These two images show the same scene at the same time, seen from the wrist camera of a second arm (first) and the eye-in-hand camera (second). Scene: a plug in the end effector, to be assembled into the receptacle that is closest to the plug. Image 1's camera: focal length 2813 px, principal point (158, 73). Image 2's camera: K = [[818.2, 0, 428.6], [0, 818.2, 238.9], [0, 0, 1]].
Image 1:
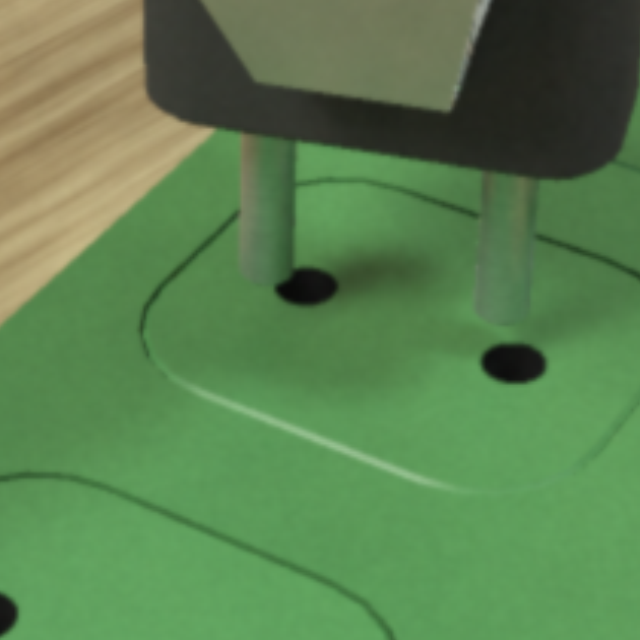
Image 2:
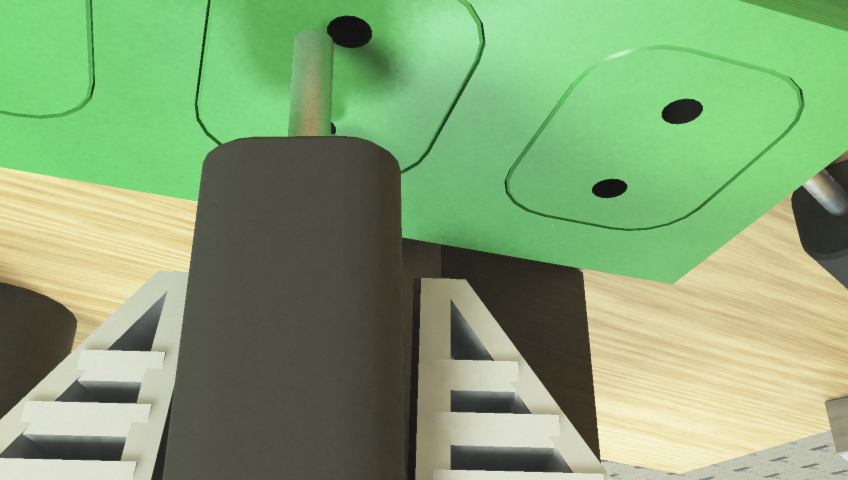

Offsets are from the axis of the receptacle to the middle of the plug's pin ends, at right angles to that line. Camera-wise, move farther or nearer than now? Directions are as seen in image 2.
Farther

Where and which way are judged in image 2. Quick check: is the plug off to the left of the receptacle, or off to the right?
It's off to the left.

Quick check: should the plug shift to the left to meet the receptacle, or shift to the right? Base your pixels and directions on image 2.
It should shift to the right.

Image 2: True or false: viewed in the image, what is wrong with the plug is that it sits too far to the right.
False

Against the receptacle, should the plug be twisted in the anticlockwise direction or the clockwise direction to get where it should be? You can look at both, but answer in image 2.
clockwise

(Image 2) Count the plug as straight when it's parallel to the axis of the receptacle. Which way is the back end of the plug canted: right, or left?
It's canted right.

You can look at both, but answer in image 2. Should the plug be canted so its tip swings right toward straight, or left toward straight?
Right

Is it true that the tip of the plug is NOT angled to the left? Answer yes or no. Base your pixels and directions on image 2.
no
